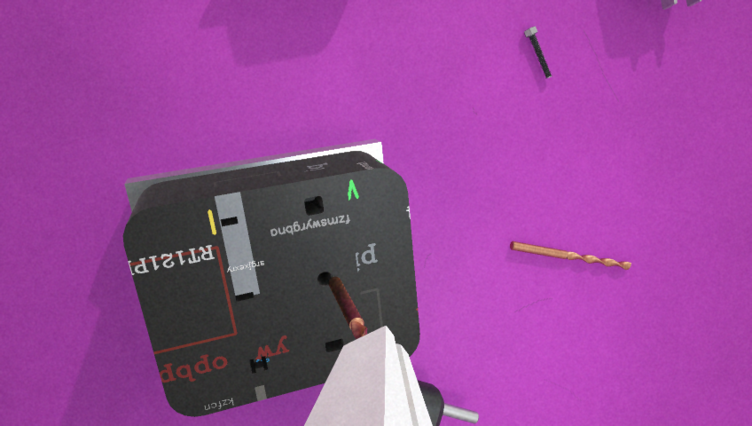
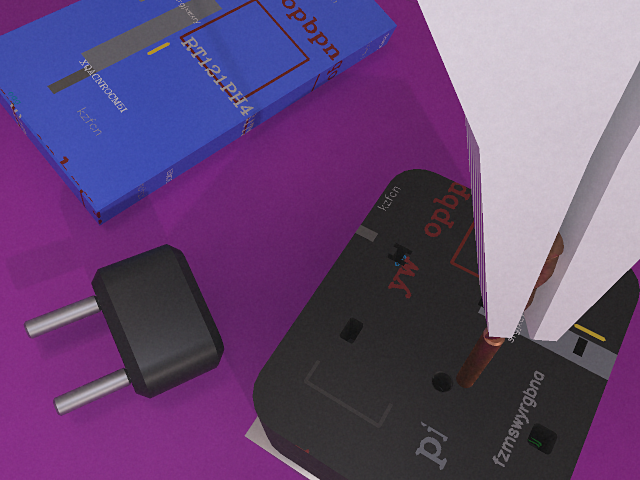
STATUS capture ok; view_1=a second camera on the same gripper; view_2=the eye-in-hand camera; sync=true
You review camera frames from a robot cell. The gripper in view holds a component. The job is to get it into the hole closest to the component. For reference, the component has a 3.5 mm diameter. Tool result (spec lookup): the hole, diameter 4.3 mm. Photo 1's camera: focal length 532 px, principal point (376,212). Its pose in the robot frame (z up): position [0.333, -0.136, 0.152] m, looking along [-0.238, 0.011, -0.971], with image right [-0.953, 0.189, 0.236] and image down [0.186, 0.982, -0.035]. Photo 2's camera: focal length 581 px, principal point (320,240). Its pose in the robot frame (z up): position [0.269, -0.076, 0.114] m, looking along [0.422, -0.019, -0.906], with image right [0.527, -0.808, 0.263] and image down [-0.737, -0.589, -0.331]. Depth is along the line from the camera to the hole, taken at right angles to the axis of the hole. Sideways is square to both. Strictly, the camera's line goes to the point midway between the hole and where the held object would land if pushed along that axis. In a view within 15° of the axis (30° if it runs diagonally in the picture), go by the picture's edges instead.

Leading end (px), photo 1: (334,282)
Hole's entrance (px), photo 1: (324,279)
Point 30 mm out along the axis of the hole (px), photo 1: (349,328)
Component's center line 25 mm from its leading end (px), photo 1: (357,326)
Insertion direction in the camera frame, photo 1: [-0.28, -0.29, 0.91]
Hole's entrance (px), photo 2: (442,381)
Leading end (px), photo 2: (464,379)
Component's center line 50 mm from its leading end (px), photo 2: (544,260)
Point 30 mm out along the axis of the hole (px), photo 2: (471,330)
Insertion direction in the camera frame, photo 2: [0.02, 0.51, 0.86]
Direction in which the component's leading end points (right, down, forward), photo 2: [0.02, 0.51, 0.86]
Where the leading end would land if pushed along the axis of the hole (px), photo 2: (455,394)
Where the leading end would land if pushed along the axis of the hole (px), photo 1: (326,267)
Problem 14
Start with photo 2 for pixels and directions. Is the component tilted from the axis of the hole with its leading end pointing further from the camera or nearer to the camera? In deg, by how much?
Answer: 0°
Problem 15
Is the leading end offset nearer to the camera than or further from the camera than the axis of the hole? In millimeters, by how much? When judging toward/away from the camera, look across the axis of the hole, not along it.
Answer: Nearer, 0.8 mm
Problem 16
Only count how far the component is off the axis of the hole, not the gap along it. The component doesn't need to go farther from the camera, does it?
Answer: Yes, it does.
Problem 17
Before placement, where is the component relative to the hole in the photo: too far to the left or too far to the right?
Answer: It's too far to the right.
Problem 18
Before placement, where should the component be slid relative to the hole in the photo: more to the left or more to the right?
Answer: It should be slid more to the left.
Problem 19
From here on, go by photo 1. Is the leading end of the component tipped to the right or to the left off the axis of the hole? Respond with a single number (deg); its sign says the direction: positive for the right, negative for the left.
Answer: 0
